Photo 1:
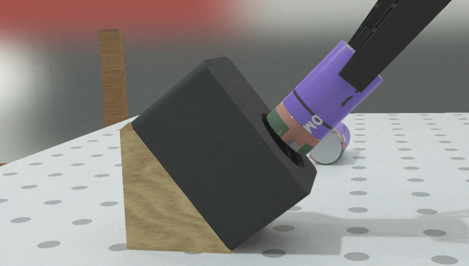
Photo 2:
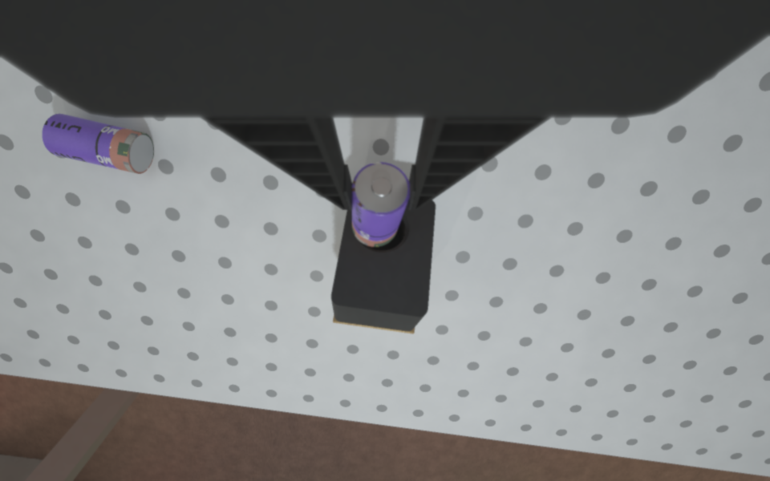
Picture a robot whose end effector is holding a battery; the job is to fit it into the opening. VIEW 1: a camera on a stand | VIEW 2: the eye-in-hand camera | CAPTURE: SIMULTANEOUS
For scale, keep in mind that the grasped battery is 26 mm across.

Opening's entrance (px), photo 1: [282, 140]
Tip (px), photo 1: [286, 136]
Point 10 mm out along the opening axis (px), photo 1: [299, 127]
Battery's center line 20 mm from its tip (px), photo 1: [316, 106]
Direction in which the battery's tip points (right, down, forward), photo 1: [-0.67, 0.69, 0.26]
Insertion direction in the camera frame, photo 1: [-0.76, 0.60, 0.25]
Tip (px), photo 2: [374, 225]
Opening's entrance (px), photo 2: [381, 226]
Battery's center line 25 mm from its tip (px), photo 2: [377, 208]
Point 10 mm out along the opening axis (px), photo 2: [383, 218]
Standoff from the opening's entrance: 1.6 mm
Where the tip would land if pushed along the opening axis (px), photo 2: [374, 226]
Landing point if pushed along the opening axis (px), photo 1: [283, 138]
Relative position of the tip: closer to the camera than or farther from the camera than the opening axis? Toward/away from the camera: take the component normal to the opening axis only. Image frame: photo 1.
Farther
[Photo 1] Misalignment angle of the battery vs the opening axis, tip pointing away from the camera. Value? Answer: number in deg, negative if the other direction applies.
1
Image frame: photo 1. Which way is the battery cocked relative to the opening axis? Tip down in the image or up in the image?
Down
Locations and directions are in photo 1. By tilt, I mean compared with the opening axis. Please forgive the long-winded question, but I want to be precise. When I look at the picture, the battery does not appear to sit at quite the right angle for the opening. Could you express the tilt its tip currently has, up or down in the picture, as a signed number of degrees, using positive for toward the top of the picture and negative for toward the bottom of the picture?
-7°
